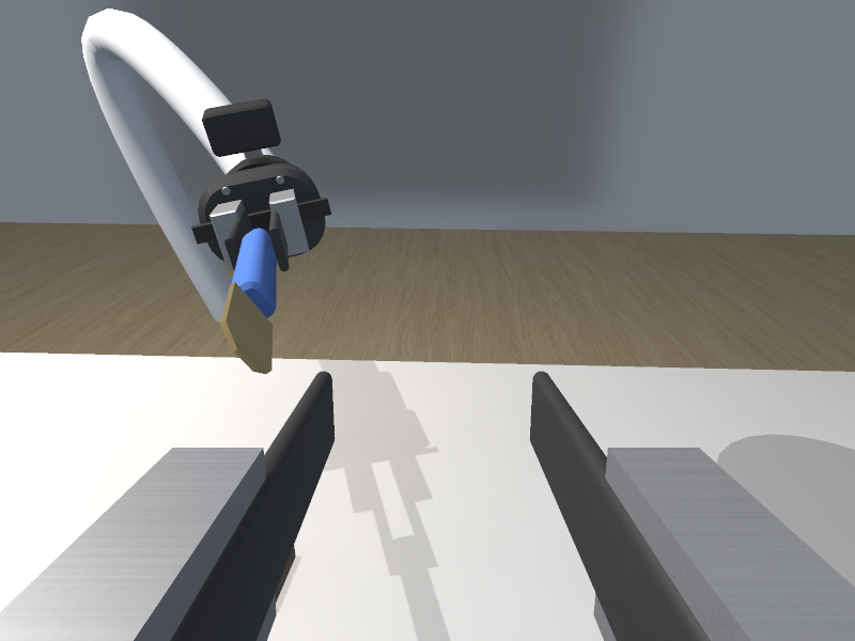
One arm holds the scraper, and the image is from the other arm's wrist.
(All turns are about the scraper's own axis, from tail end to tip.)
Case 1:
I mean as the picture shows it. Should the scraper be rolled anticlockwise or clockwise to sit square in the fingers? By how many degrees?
22° clockwise

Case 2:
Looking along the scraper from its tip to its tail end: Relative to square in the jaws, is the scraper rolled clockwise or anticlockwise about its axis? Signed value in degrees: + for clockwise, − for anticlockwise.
-22

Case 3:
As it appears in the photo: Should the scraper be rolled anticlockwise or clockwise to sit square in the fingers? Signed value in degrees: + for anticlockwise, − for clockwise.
-22

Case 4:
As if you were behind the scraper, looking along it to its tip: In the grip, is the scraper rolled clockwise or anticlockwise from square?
Clockwise
